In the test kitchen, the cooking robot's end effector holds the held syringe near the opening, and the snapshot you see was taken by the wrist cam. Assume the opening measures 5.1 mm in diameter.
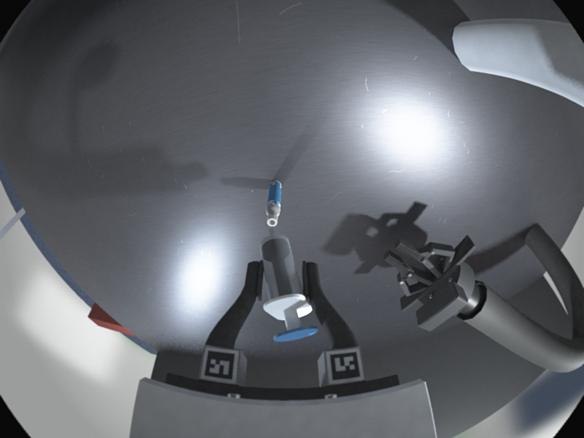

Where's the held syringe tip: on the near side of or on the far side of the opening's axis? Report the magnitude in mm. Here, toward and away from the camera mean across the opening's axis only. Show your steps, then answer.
Leading end at (271, 230), opening at (272, 222)
Gap along the axis ≈ 23.1 mm
Pushed straight in, it lands at (272, 211)
Its miss has a component of 11.3 px to the near side
Scale that way ≈ 1.02 px/mm
Offset = 11.3 / 1.02 = 11.1 mm
Answer: 11.1 mm to the near side

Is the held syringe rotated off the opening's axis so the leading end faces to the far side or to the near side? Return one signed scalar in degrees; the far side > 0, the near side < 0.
-9

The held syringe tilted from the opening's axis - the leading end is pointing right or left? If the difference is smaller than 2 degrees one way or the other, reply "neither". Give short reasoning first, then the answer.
Leading end at (271, 230)
50 mm back along its center line: (286, 296)
If it were straight, that would be at (266, 290)
The difference has a component of 21.1 px right
At about 1.85 px/mm, that's 21.1 / 1.85 = 11.4 mm
Its tail end leans asin(11.4 / 50) = 13° that way, so its leading end points left
Answer: Left

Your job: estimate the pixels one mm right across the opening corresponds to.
1.2

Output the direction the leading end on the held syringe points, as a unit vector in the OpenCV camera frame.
[-0.23, -0.71, 0.66]
